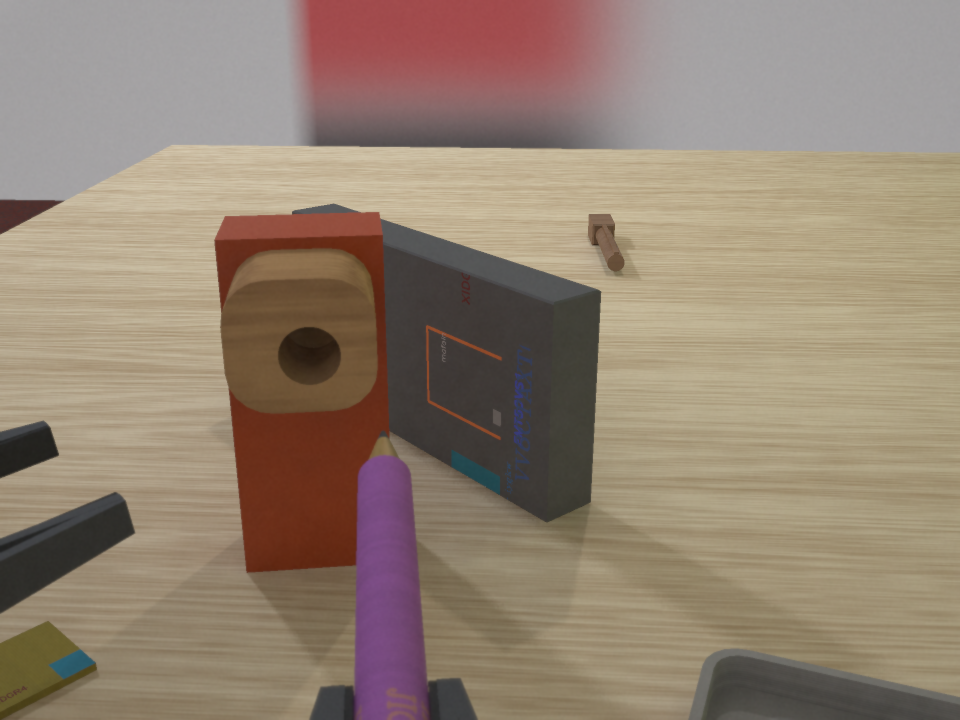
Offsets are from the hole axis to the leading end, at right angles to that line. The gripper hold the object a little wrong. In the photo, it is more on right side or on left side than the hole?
Right side

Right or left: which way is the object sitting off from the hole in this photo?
right

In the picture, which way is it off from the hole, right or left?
right

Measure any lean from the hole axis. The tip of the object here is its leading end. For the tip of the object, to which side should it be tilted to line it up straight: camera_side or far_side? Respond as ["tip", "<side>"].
["tip", "far_side"]

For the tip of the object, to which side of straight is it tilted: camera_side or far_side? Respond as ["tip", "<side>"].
["tip", "camera_side"]

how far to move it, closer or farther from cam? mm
closer, 6 mm

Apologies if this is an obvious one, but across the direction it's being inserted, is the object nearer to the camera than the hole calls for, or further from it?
further

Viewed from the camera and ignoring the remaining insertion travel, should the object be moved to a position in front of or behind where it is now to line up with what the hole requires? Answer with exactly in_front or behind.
in_front
